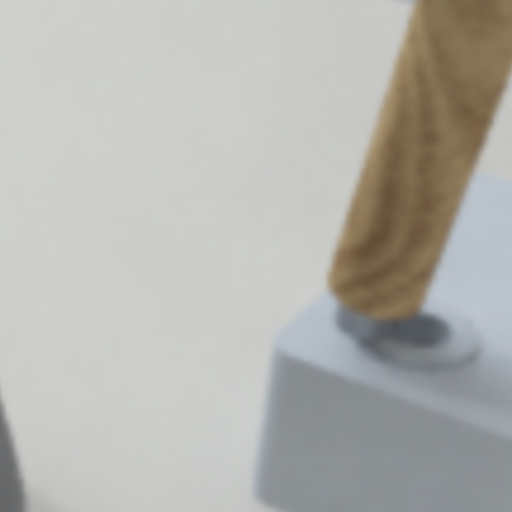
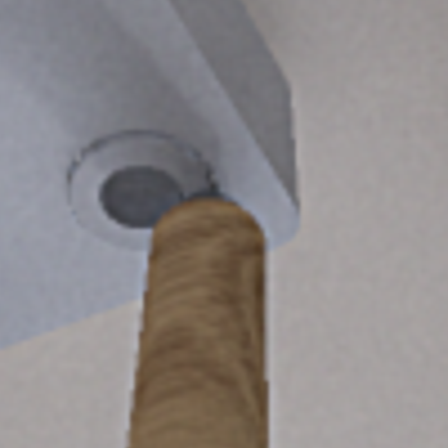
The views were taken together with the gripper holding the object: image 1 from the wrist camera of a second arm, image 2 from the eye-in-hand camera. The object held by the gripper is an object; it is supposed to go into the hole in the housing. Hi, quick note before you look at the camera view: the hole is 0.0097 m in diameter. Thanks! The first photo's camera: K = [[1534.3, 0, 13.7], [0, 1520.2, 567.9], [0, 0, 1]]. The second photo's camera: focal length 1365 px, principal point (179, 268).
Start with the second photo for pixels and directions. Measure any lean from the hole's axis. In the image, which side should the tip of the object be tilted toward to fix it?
Left

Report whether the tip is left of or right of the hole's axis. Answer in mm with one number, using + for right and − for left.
7.9

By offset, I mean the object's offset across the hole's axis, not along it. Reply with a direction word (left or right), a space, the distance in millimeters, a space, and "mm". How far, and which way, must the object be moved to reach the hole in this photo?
left 7.9 mm

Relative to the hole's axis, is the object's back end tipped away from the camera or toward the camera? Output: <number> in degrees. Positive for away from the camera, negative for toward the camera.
-7.7

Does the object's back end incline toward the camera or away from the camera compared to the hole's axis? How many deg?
toward, 7.7°

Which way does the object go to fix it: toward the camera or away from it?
Toward the camera, 1.6 mm.

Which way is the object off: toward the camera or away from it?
Away from the camera, 1.6 mm.

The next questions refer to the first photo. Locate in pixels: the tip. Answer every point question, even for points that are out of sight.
(363, 323)

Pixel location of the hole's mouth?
(416, 328)

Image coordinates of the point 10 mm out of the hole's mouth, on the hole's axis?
(431, 262)

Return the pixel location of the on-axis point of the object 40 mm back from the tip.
(460, 45)

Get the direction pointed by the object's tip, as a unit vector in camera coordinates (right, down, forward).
[-0.12, 0.69, 0.72]

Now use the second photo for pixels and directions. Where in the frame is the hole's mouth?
(141, 197)

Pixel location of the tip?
(209, 219)

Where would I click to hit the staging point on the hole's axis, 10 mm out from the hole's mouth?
(137, 257)

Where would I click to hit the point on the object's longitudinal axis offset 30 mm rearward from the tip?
(200, 391)

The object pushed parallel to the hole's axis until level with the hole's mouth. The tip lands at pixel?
(209, 210)

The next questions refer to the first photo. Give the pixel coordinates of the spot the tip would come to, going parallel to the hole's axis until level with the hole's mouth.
(361, 334)

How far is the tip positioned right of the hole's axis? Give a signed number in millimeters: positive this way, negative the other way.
-7.0

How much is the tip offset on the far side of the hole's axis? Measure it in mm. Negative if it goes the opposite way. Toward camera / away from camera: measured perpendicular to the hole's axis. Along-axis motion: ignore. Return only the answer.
-4.1
